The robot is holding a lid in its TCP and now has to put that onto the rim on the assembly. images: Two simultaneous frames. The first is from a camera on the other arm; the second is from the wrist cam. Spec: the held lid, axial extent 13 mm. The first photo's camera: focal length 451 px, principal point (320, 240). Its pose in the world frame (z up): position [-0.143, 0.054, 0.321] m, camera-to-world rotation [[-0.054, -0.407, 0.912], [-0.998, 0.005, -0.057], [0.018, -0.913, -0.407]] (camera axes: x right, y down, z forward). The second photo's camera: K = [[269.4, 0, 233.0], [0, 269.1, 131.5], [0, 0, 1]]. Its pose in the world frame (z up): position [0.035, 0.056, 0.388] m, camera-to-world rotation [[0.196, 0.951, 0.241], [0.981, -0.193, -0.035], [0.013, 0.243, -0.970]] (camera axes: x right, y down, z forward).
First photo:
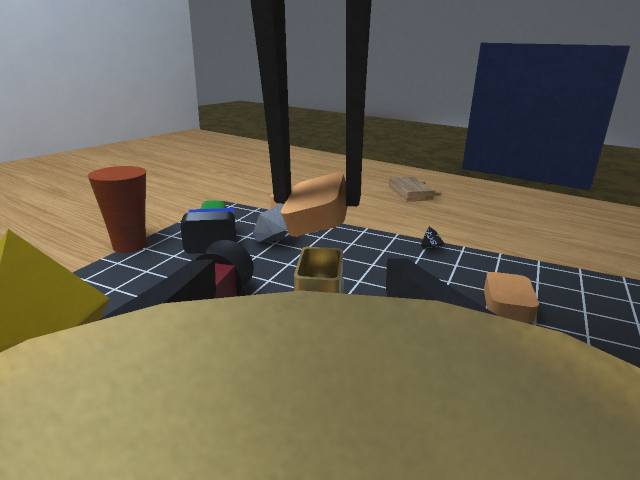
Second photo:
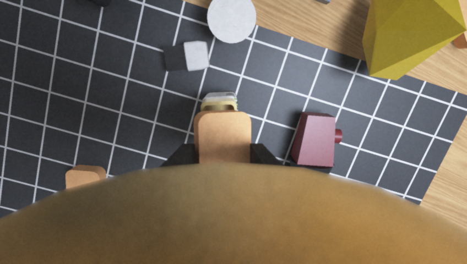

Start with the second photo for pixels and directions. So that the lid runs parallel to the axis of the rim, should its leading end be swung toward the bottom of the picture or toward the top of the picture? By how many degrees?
Up, 4°

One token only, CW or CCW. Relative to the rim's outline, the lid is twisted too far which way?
CW

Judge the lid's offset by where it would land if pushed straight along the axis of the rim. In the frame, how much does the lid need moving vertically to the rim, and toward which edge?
5 mm, toward the top edge

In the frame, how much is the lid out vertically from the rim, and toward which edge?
5 mm, toward the bottom edge

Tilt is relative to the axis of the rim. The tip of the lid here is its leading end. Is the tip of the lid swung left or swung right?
It's swung left.

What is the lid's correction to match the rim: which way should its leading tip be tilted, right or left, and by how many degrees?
Right, 19 degrees
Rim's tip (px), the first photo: (319, 262)
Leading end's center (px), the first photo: (321, 213)
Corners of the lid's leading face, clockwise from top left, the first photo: (302, 203), (351, 191), (343, 225), (287, 239)
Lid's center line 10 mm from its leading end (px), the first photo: (315, 196)
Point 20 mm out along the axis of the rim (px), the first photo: (320, 228)
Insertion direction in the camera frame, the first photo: [-0.02, 0.91, 0.41]
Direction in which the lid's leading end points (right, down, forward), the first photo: [0.31, 0.86, 0.41]
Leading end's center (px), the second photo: (219, 147)
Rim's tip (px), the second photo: (219, 129)
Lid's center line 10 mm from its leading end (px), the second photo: (224, 151)
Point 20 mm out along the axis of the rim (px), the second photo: (218, 137)
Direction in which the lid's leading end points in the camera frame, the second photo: [-0.33, -0.16, 0.93]
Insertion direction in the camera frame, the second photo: [-0.01, -0.24, 0.97]
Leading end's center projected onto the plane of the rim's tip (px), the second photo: (220, 136)
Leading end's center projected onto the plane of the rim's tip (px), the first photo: (320, 258)
